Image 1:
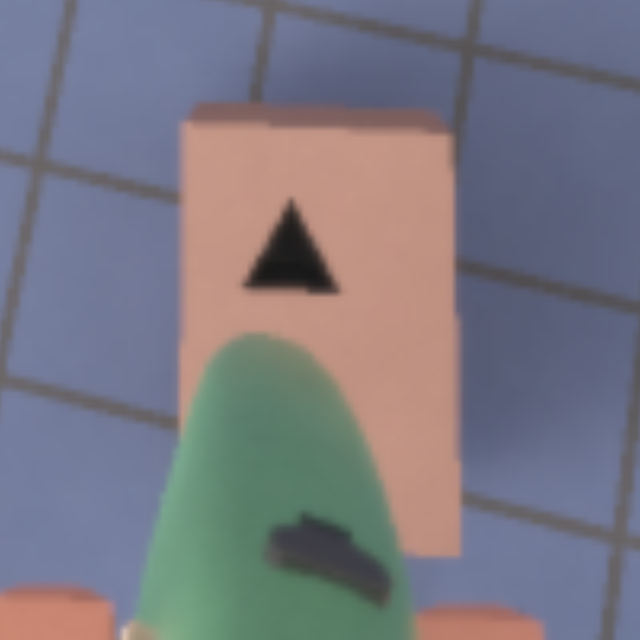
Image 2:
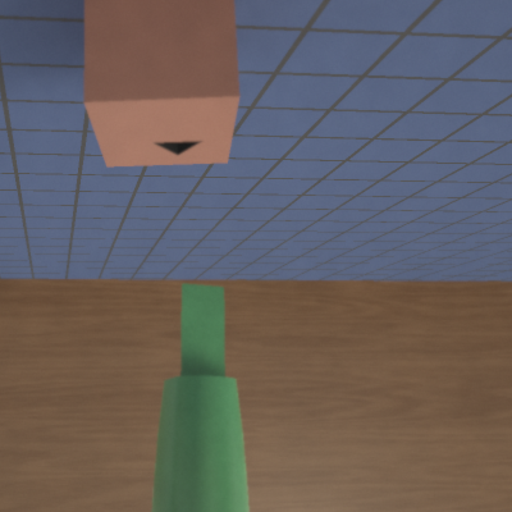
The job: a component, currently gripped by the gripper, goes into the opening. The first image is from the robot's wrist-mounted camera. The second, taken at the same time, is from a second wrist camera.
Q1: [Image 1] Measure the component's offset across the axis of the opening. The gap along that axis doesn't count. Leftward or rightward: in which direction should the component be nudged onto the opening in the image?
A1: Rightward

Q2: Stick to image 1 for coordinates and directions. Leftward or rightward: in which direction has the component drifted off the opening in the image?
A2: Leftward

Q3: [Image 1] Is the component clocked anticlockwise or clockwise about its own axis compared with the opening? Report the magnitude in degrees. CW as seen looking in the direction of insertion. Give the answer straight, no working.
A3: clockwise, 16.5°

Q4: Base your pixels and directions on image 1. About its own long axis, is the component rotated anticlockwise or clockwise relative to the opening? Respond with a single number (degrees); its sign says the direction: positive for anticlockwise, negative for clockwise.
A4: -16.5

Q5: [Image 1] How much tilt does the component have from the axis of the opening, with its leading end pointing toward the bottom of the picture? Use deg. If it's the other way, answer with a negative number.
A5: -4.4

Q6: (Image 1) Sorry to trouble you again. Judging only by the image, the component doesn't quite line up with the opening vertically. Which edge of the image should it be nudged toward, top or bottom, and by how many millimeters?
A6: Top, 5.3 mm

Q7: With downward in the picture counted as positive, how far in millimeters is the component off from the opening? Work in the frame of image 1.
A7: +5.3 mm

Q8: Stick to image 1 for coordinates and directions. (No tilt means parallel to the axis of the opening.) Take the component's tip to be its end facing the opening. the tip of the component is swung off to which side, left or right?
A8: left

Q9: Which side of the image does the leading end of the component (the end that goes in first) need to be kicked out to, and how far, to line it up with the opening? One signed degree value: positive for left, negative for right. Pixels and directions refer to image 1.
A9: -2.2°
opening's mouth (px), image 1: (291, 259)
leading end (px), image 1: (250, 384)
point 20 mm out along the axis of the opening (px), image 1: (289, 296)
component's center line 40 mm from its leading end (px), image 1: (259, 583)
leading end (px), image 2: (199, 287)
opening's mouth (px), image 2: (177, 146)
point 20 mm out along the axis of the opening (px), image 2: (180, 248)
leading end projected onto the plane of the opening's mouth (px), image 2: (193, 136)
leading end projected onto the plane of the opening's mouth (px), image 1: (259, 320)

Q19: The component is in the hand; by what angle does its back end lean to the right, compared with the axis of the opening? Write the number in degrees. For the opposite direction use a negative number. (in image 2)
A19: -2.3

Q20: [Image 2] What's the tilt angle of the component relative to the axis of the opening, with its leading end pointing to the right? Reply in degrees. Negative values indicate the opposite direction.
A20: +2.3
